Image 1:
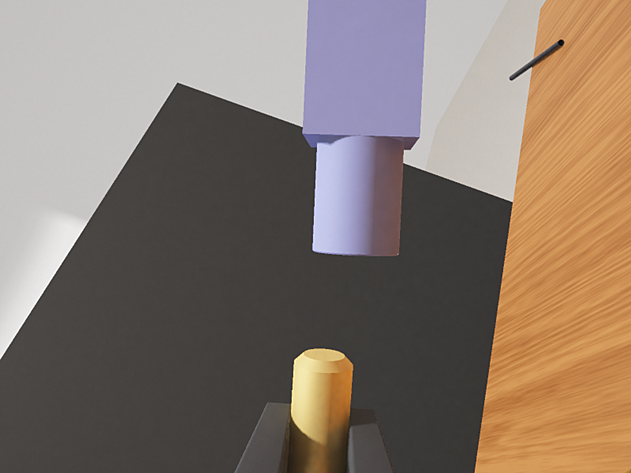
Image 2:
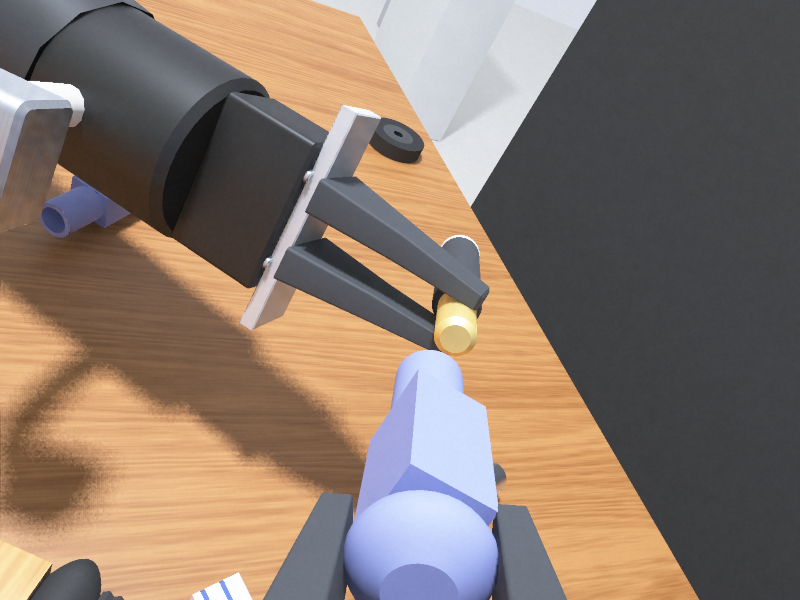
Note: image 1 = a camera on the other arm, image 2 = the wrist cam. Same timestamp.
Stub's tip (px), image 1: (324, 354)
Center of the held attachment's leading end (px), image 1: (355, 252)
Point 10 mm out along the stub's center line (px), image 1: (326, 311)
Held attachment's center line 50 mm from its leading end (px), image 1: (366, 19)
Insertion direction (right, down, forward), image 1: [-0.06, 1.00, 0.05]
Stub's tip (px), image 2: (455, 339)
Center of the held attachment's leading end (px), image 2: (429, 380)
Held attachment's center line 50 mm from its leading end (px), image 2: (423, 489)
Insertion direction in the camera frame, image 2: [0.10, -0.32, 0.94]
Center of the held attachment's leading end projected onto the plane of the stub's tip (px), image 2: (433, 345)
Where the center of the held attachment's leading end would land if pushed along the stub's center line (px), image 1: (348, 362)
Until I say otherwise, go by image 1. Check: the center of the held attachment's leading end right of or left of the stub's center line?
Right
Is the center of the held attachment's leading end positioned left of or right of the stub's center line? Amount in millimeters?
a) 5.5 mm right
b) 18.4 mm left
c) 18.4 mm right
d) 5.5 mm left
a
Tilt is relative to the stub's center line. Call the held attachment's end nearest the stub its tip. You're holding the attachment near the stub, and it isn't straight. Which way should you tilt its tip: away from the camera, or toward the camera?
away
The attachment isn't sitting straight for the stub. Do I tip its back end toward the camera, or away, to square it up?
Toward
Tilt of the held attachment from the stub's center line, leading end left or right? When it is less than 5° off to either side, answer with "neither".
neither
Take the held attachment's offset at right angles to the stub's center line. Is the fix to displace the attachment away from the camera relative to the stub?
Yes
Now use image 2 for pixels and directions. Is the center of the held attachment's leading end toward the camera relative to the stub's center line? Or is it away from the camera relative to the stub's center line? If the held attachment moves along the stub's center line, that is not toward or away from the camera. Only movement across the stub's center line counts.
Away
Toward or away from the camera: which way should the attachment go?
Toward the camera
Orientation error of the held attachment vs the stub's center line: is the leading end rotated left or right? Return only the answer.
Left
